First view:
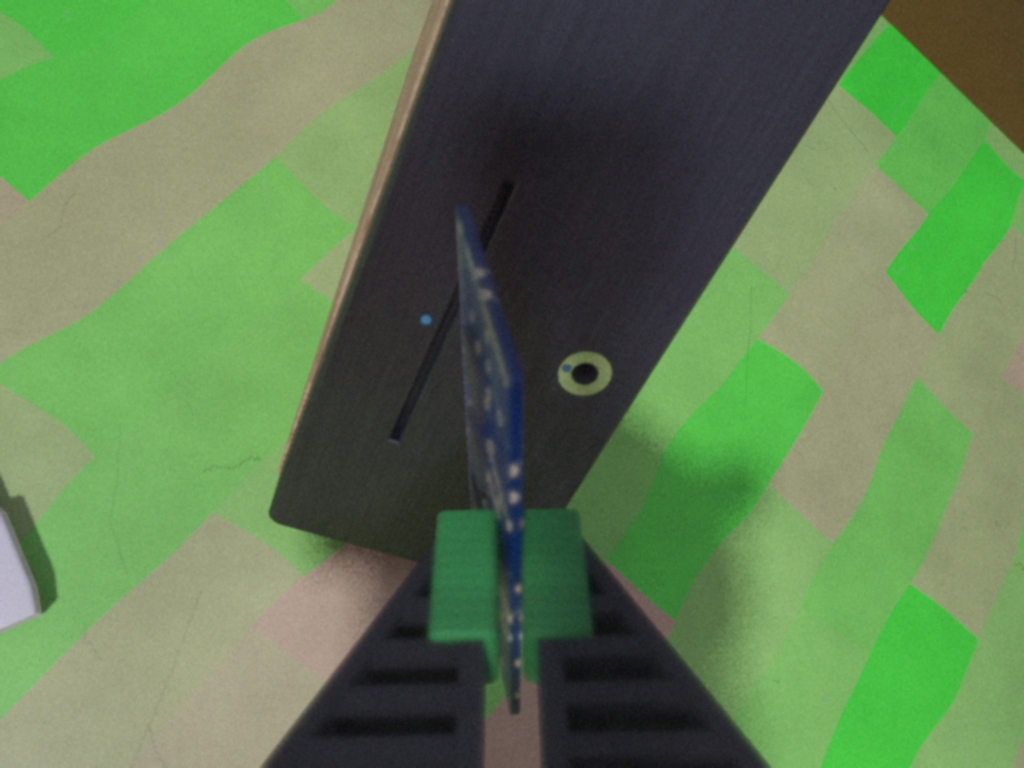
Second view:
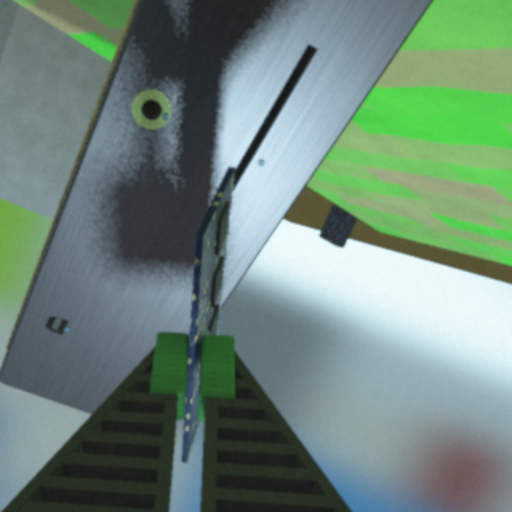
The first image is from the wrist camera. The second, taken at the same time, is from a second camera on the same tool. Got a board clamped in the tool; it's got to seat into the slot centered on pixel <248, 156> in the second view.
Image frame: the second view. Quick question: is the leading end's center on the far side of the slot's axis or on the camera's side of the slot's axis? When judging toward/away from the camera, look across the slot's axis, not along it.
far side
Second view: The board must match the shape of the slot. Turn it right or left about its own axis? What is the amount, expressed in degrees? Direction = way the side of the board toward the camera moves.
right, 24 deg
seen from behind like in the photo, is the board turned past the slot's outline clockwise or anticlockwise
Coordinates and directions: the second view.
anticlockwise
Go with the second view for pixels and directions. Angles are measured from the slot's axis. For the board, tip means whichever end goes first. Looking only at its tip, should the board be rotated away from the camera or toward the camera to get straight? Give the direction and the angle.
Toward the camera, 6°
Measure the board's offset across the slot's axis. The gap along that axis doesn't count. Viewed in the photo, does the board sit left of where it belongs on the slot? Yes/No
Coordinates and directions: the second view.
Yes
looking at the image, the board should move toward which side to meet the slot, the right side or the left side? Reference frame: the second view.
the right side
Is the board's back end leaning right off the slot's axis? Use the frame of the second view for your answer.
no
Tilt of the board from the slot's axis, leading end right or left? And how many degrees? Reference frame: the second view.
right, 10 deg
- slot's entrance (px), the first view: [446, 325]
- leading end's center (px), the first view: [470, 396]
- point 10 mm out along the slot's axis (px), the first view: [443, 353]
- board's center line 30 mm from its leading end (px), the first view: [508, 551]
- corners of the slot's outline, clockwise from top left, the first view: [503, 185], [514, 189], [399, 440], [390, 437]
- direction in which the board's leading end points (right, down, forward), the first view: [-0.20, -0.65, 0.74]
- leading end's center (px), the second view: [220, 286]
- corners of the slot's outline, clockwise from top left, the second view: [307, 48], [314, 52], [202, 241], [196, 238]
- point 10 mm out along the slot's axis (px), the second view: [249, 173]
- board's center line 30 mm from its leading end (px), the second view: [195, 354]
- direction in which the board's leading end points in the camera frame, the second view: [0.26, -0.64, 0.73]
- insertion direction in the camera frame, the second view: [0.08, -0.72, 0.69]
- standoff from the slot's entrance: 44 mm
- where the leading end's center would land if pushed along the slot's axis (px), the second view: [222, 201]
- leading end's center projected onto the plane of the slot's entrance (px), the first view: [475, 259]
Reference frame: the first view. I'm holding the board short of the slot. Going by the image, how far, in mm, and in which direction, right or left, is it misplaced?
5 mm, right
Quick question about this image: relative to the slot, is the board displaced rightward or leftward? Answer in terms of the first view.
It's displaced rightward.
